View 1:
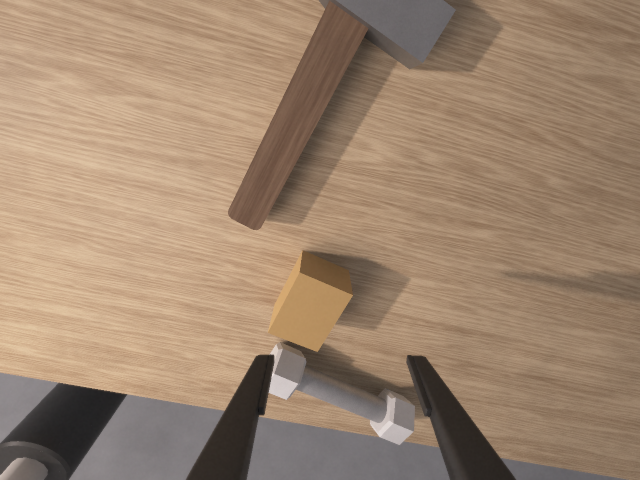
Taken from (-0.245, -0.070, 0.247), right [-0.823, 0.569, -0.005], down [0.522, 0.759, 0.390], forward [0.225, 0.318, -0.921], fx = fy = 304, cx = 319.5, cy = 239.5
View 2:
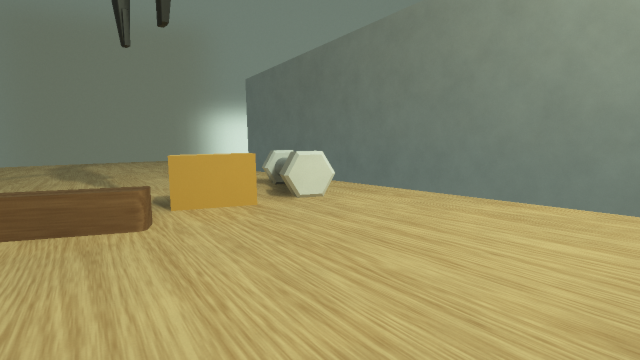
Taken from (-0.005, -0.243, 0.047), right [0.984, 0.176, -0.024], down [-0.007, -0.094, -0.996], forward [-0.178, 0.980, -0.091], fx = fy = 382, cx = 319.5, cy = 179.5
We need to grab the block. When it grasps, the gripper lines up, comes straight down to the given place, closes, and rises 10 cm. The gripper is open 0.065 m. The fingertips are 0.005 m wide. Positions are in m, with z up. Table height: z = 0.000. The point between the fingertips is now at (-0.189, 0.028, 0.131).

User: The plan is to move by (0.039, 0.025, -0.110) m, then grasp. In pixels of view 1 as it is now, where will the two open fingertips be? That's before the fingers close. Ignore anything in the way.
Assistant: (275, 302) and (349, 302)

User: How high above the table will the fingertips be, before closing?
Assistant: 0.022 m

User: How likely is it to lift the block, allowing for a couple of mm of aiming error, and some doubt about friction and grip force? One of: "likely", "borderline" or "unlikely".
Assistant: likely

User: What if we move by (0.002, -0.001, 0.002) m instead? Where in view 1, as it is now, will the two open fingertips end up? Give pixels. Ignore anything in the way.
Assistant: (268, 361) and (402, 362)

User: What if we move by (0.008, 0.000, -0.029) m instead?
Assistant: (270, 326) and (381, 327)
